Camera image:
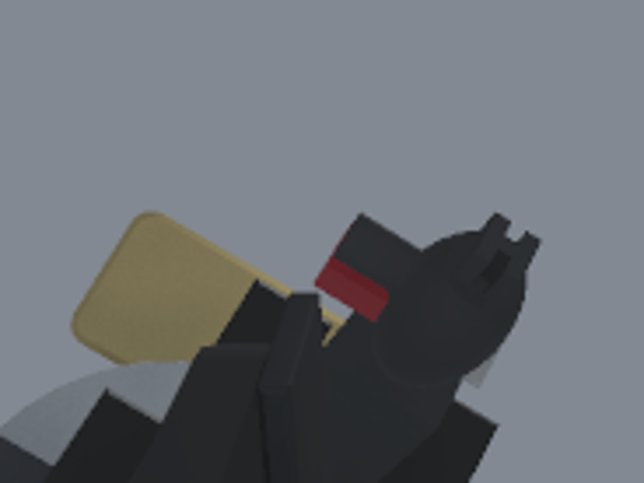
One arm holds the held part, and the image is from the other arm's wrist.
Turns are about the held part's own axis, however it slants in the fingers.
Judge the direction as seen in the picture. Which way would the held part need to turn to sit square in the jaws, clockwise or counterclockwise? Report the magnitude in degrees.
0°
